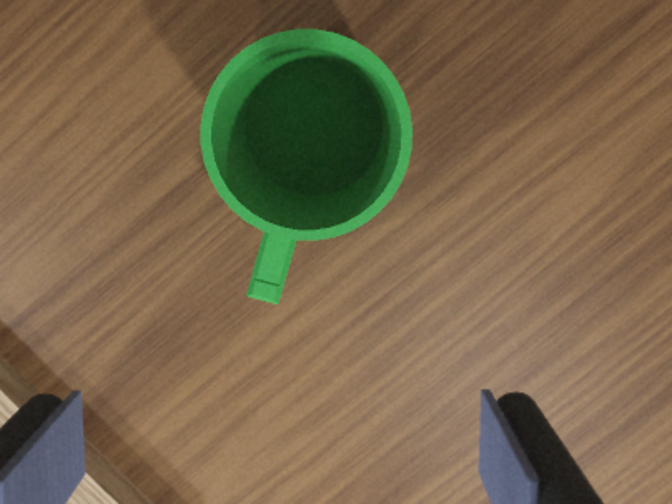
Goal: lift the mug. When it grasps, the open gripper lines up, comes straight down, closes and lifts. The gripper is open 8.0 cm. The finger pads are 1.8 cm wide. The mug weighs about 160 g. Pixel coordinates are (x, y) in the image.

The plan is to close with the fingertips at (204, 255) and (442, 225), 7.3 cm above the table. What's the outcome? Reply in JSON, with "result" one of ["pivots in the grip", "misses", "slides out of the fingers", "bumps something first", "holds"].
{"result": "slides out of the fingers"}
